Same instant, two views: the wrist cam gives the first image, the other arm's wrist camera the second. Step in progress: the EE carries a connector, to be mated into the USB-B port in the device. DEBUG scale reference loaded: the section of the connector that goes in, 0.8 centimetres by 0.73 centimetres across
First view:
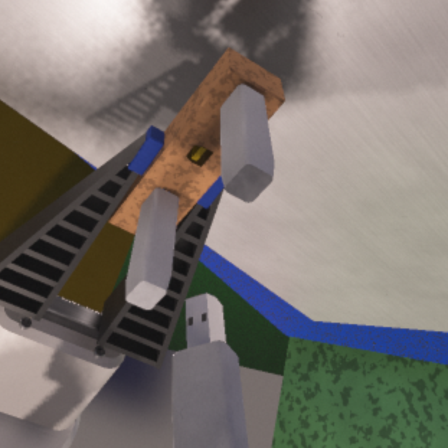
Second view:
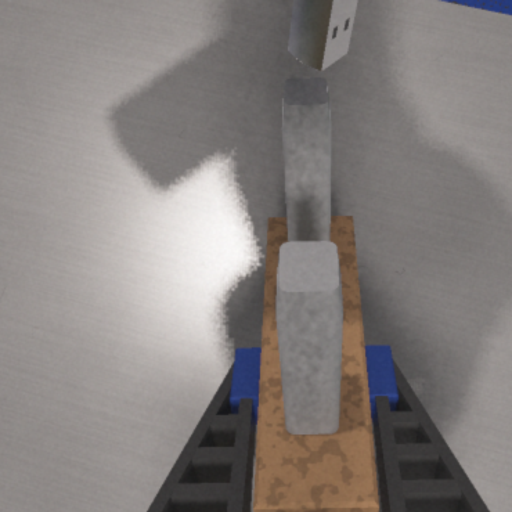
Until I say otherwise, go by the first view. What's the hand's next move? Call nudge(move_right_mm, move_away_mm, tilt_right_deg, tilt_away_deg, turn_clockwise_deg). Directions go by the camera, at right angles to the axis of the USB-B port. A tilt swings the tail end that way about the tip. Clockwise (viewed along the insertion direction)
nudge(-2.9, 1.4, -6, -8, -34)
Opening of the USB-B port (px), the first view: x=198, y=155
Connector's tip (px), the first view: x=201, y=302
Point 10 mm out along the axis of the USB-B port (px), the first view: x=197, y=174
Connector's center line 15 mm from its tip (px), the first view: x=206, y=369
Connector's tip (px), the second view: x=315, y=54
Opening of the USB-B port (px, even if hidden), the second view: x=310, y=311
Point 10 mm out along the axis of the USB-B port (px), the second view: x=309, y=280
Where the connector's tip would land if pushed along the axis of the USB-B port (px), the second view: x=317, y=302
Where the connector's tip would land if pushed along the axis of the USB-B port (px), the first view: x=207, y=152
